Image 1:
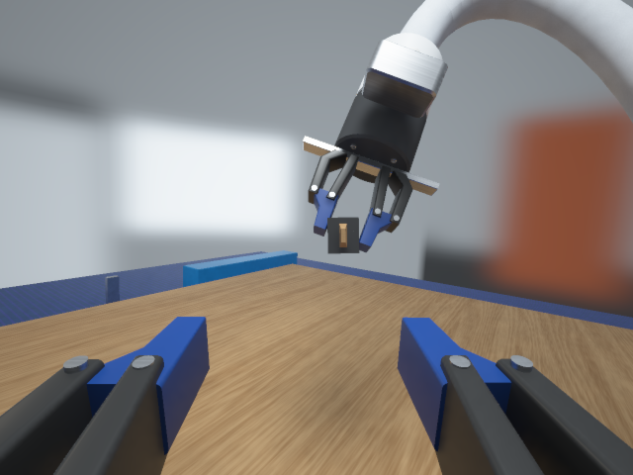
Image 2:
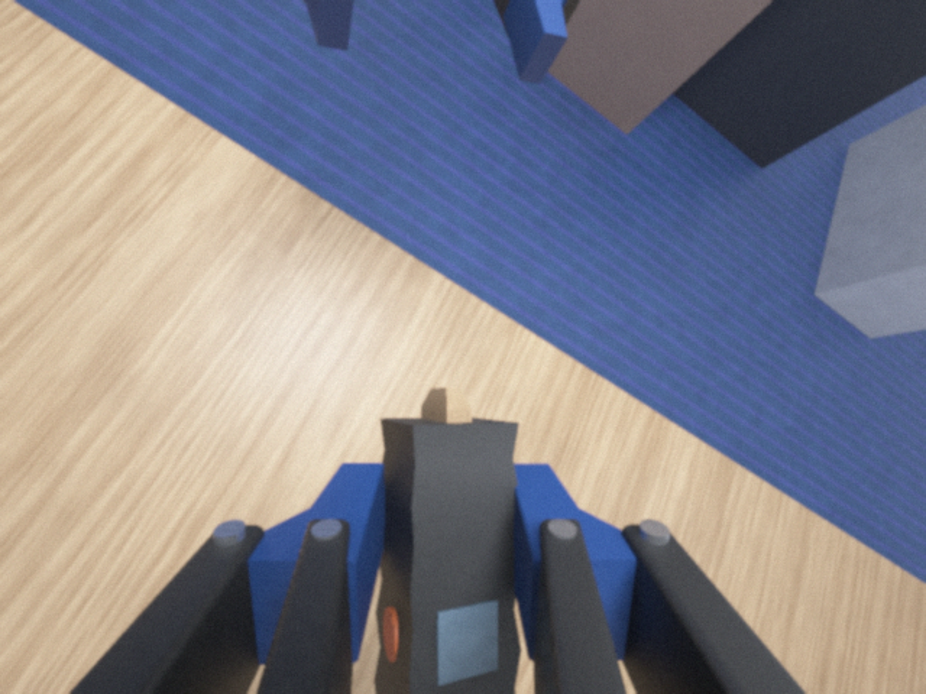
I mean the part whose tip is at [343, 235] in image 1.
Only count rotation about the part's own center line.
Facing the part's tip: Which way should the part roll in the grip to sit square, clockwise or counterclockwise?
clockwise

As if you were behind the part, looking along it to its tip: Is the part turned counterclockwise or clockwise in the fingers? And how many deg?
clockwise, 22 deg

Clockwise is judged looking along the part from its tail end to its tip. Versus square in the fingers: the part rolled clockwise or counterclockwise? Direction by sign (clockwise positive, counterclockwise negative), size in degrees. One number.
22
